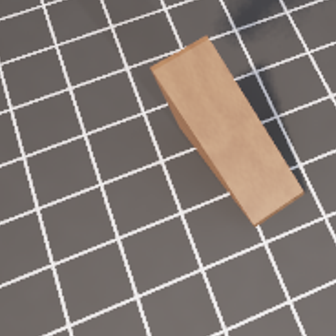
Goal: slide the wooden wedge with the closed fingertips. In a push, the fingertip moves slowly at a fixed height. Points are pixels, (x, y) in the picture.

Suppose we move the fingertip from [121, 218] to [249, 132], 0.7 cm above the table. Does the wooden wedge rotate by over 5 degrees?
Yes.
